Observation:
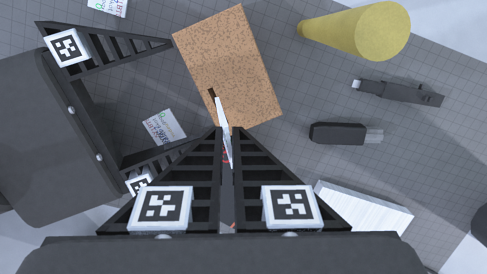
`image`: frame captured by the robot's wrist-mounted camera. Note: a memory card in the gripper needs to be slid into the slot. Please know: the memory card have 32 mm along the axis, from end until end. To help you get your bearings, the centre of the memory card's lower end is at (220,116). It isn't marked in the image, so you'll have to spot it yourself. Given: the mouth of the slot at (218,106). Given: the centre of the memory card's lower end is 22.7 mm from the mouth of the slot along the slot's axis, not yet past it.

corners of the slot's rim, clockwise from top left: (207,89), (212,87), (228,123), (223,125)
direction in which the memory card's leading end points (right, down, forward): [-0.21, -0.52, 0.83]
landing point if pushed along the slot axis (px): (221,105)
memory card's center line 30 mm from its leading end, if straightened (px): (218,136)
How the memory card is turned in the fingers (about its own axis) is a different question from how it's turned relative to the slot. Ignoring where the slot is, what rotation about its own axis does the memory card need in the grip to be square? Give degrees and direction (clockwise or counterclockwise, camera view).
9° clockwise
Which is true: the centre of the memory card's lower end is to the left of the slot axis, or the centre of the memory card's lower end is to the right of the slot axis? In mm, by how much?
right, 2 mm
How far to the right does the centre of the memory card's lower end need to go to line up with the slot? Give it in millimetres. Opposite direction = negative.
-2
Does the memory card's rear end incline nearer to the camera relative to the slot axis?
no
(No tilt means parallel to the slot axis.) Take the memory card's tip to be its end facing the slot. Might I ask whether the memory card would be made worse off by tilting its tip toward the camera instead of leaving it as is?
Yes
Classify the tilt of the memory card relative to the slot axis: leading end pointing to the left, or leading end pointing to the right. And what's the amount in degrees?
left, 10 degrees
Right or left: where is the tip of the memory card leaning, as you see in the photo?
left
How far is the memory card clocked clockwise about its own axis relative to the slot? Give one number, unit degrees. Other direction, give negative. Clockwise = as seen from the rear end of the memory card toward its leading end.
14
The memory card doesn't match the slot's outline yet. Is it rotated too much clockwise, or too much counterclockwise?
It's rotated too much clockwise.
